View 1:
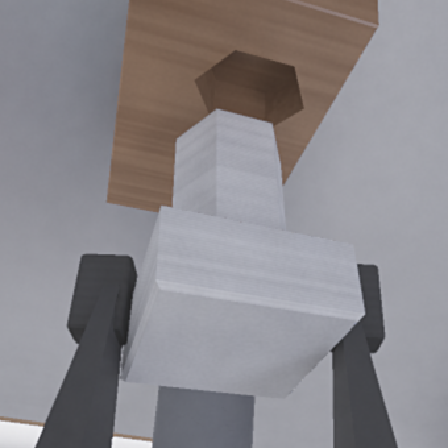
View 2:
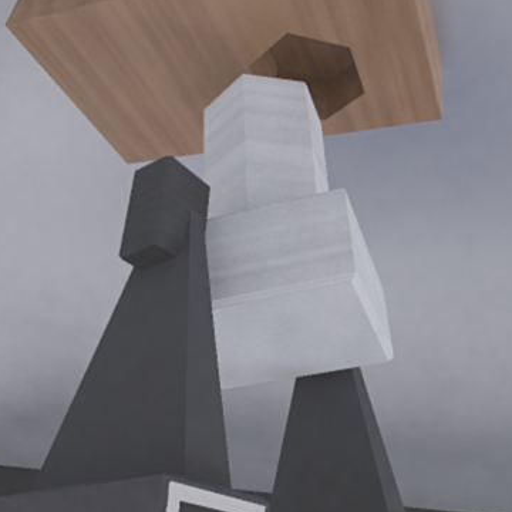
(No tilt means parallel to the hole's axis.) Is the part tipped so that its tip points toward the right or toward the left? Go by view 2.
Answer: Its tip points toward the left.
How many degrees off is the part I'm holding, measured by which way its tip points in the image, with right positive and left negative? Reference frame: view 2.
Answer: -10°
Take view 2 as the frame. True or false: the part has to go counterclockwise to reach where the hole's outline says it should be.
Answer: True.
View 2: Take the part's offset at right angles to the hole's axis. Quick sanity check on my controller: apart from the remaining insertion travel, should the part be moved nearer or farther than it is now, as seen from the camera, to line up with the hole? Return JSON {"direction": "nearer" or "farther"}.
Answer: {"direction": "nearer"}
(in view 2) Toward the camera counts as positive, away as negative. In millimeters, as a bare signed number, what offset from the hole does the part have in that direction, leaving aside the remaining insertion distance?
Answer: -1.8
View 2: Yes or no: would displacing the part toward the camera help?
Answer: Yes
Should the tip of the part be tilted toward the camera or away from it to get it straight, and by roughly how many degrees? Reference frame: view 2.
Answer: Toward the camera, 3°
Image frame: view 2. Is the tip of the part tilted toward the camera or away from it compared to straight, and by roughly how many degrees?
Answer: Away from the camera, 3°
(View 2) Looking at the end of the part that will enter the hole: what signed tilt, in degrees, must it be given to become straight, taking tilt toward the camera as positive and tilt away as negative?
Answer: 3°
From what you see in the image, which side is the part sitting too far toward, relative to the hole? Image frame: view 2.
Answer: The left
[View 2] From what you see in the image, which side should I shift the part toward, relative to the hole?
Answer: The right
